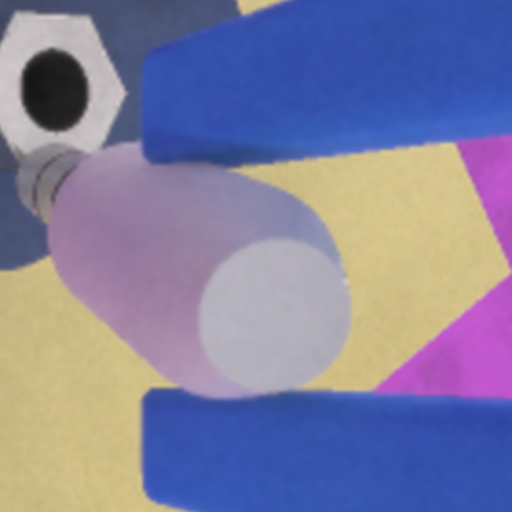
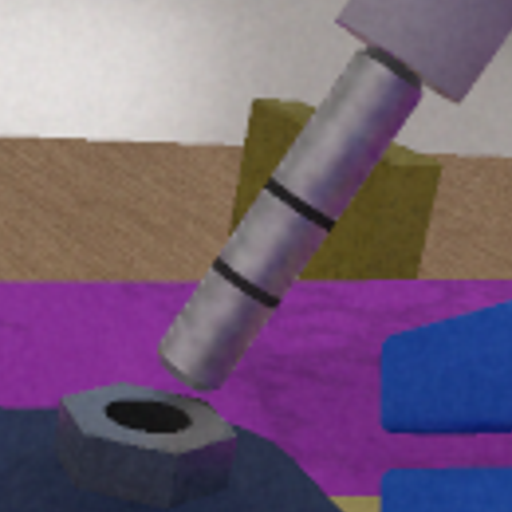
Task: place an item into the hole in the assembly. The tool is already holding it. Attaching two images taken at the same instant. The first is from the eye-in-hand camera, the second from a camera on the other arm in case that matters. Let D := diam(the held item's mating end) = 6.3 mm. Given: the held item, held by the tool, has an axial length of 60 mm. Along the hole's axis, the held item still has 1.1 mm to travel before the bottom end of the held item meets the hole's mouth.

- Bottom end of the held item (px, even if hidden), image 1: (52, 179)
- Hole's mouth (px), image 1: (54, 90)
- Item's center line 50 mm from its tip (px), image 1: (220, 282)
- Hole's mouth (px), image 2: (147, 416)
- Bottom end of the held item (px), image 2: (182, 376)
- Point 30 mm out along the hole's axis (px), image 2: (208, 26)
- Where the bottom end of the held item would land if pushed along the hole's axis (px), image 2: (180, 389)
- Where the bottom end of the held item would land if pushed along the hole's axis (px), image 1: (45, 180)

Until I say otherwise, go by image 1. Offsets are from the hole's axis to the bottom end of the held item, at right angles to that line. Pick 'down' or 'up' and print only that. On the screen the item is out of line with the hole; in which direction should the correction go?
up

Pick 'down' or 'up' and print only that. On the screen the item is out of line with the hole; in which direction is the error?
down

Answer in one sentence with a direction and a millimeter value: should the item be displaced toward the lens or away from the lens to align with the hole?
It should be displaced 2.4 mm away from the lens.

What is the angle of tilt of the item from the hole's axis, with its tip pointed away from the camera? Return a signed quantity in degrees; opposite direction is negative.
25

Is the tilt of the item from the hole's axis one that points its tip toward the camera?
No
